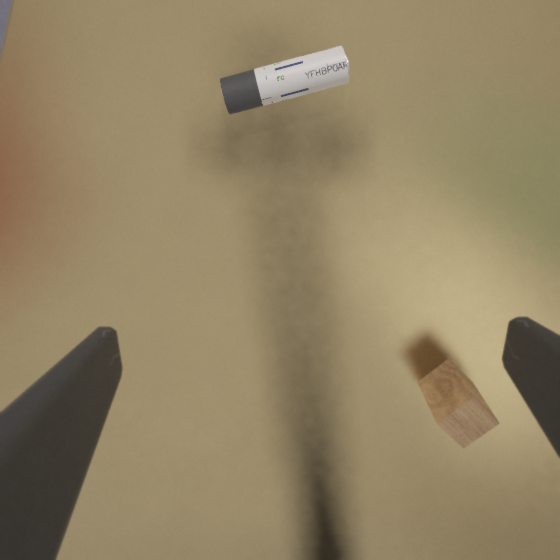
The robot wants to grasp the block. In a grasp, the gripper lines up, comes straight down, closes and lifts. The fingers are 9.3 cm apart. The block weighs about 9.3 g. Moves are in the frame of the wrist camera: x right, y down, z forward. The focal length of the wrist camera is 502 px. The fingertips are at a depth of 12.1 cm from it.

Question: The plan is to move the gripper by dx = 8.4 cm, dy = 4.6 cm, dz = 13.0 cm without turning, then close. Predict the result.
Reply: It's held firmly, and lifts cleanly.

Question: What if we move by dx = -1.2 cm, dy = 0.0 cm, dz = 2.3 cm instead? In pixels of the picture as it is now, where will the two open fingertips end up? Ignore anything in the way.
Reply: [103, 338] and [427, 331]

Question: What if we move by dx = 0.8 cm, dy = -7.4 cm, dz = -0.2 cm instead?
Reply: [149, 39] and [539, 34]
